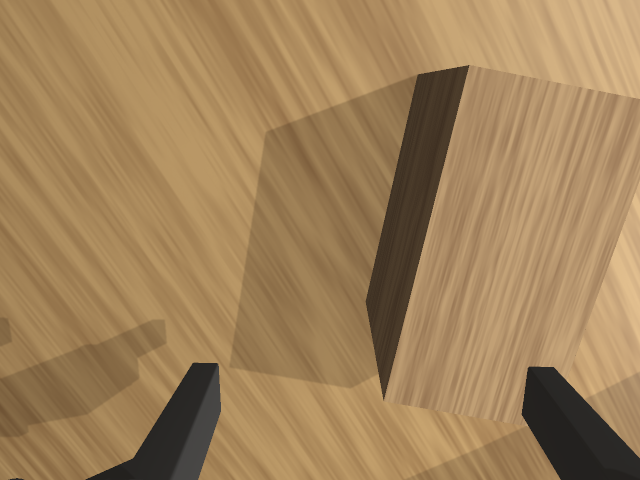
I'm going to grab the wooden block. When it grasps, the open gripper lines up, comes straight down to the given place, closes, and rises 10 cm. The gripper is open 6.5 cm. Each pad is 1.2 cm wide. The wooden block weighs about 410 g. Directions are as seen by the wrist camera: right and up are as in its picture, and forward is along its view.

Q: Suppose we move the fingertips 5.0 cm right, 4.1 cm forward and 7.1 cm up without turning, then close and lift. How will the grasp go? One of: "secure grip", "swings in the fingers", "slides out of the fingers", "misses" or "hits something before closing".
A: misses

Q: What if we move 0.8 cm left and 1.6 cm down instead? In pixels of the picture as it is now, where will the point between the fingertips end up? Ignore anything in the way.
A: (335, 462)

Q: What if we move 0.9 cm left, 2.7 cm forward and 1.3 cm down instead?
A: (326, 406)

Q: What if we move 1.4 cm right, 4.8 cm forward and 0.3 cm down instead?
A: (402, 354)
